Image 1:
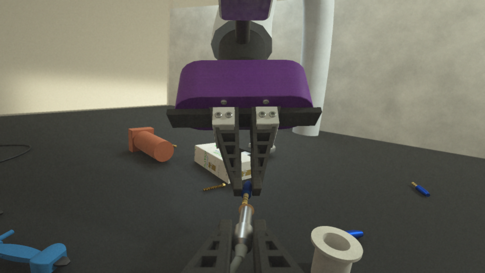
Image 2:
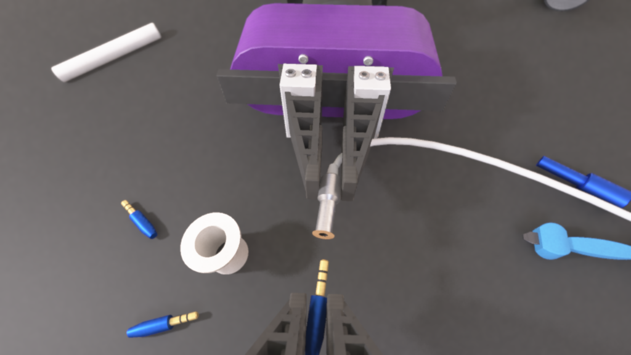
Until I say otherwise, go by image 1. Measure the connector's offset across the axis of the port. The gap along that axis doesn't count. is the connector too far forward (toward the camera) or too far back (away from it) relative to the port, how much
too far back, 3.0 mm

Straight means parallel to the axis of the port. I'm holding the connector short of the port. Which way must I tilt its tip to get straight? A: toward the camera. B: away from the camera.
B

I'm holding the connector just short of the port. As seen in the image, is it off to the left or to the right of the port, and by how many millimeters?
To the left, 1.7 mm

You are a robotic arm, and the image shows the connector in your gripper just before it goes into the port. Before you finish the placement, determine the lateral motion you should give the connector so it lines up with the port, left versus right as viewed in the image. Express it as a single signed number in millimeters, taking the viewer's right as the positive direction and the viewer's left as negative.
+1.7 mm
